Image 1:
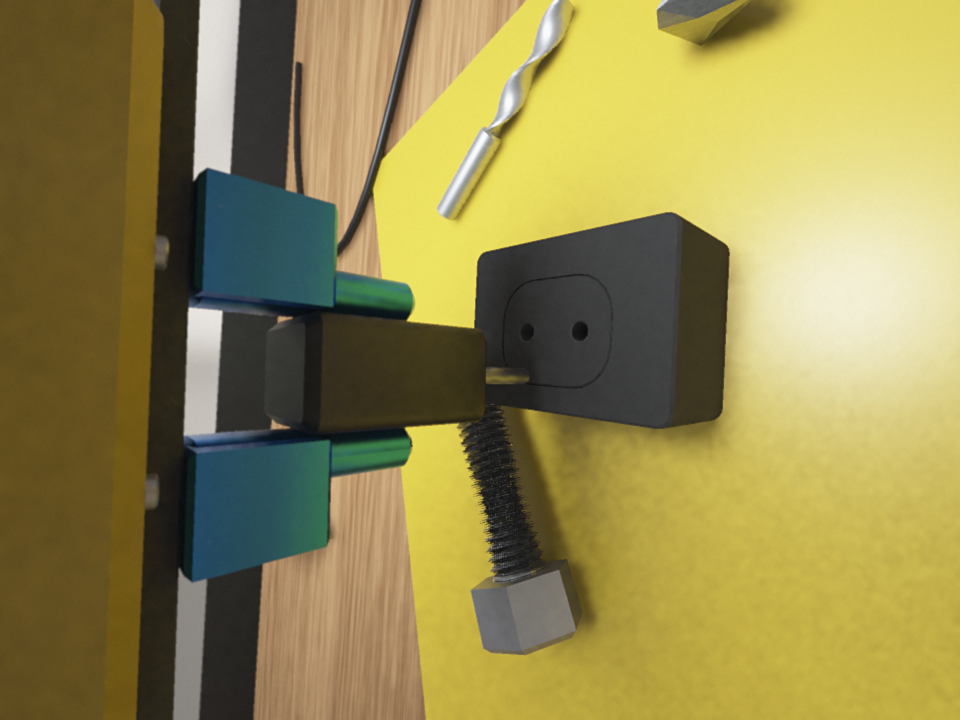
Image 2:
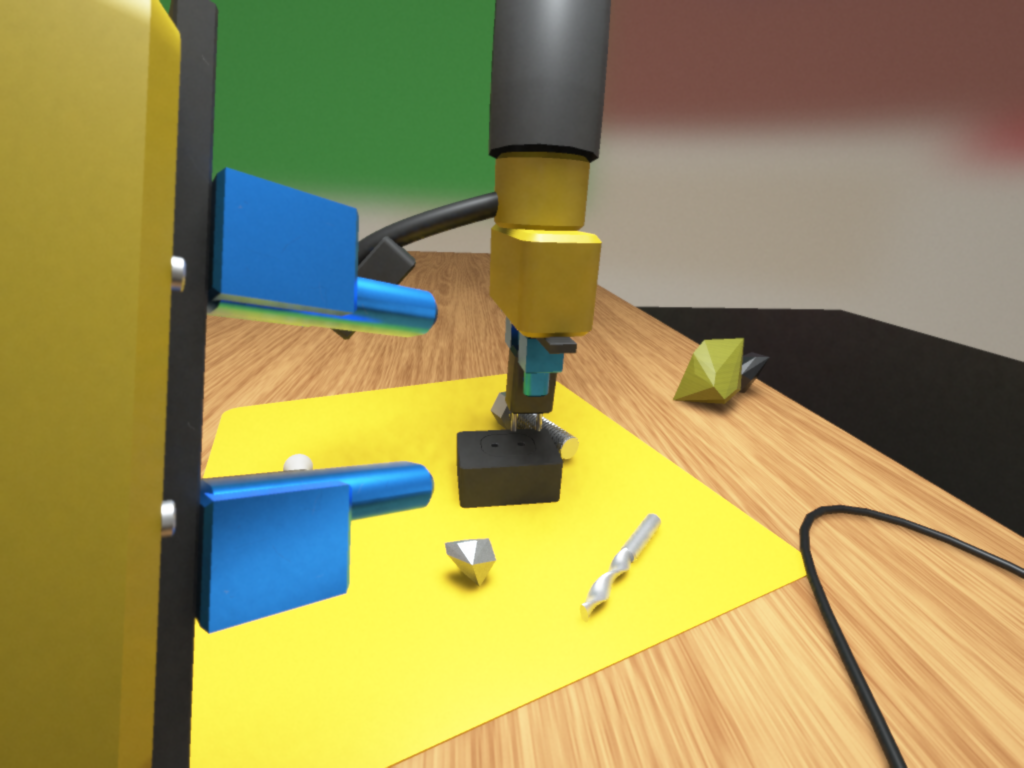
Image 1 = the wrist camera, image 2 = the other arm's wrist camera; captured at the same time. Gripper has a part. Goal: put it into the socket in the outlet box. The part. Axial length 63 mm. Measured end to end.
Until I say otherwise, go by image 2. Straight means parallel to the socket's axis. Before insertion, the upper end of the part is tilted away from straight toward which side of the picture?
Right

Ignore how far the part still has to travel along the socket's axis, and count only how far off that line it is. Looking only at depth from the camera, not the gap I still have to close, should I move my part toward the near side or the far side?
Toward the near side.

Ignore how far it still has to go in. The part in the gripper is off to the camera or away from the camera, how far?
Away from the camera, 16 mm.

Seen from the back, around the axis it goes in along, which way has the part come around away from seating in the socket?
Counterclockwise

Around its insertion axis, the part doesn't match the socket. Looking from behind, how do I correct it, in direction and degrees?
Clockwise by 3°

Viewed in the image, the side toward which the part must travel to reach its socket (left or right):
Left
